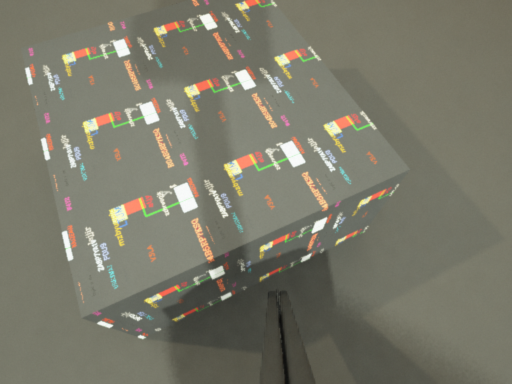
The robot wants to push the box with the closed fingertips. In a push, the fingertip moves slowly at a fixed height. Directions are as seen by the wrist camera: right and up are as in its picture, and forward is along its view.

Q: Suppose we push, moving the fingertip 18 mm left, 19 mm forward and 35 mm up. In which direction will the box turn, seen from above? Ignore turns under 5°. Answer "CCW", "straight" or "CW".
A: straight

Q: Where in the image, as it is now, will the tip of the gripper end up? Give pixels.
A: [242, 222]

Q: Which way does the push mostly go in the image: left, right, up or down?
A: up

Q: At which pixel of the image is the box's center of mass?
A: [203, 146]

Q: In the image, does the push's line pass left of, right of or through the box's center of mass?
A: Through it

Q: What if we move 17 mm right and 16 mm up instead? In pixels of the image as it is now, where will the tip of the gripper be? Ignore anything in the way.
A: [312, 265]

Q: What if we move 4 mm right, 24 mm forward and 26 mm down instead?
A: [282, 333]
